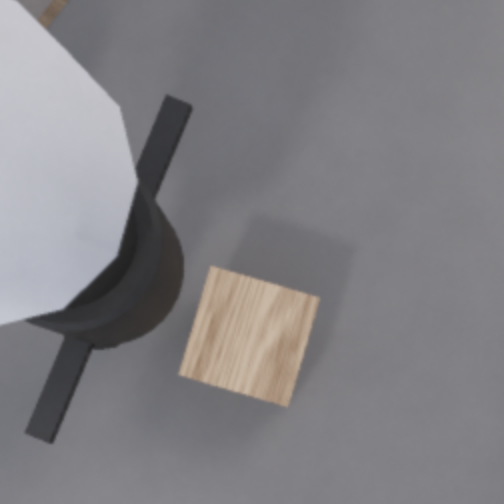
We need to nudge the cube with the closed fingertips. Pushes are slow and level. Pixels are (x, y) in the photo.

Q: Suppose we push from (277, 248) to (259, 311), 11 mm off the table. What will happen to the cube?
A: It slides along with almost no turn.
